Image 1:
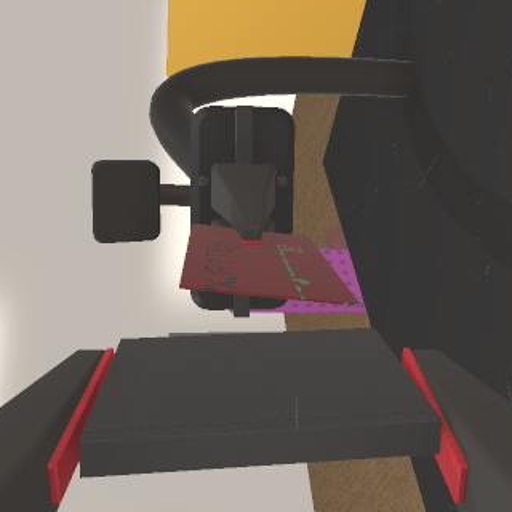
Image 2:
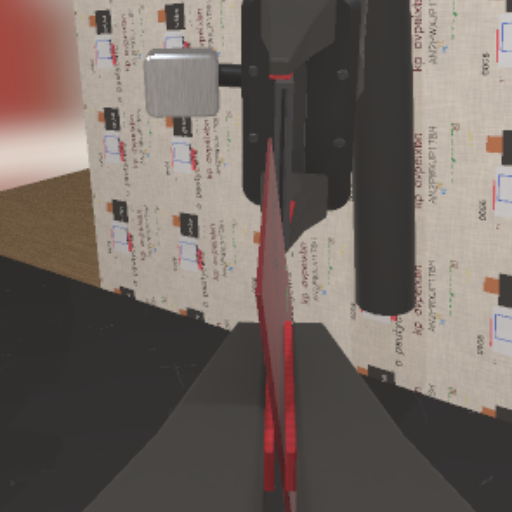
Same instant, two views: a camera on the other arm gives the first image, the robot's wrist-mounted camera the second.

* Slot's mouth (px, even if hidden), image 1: (250, 345)
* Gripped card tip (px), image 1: (271, 296)
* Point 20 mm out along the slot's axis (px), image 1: (245, 313)
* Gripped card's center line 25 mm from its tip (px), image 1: (263, 271)
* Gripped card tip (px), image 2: (280, 226)
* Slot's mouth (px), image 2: (282, 168)
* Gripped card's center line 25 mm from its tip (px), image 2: (280, 265)
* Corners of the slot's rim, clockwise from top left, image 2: (281, 91), (287, 91), (283, 240), (277, 240)
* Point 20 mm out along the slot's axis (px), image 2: (282, 187)
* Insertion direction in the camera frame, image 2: [0.01, -0.23, 0.97]
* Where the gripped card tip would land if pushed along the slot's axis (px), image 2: (280, 190)
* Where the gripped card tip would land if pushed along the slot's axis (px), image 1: (285, 342)
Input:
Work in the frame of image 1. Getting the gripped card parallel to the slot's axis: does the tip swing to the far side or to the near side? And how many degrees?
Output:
0 degrees
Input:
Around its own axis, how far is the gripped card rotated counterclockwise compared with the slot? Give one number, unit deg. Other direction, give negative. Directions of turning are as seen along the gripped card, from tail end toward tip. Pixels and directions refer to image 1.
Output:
8
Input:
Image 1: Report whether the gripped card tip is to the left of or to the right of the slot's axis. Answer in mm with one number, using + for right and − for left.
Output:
8.1
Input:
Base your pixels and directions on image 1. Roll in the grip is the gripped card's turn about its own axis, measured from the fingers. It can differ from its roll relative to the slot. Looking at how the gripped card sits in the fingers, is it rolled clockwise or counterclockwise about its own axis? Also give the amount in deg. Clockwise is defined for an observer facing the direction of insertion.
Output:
7 degrees counterclockwise
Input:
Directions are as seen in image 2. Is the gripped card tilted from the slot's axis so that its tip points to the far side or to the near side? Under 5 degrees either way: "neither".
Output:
neither
